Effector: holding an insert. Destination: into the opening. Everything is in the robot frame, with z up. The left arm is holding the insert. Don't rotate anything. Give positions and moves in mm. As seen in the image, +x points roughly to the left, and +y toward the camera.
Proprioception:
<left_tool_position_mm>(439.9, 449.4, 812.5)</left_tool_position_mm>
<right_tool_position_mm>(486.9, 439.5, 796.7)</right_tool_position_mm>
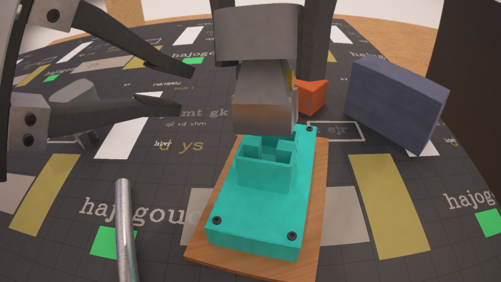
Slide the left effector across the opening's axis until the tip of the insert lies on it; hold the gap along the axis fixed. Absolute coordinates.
(439.6, 442.4, 812.5)
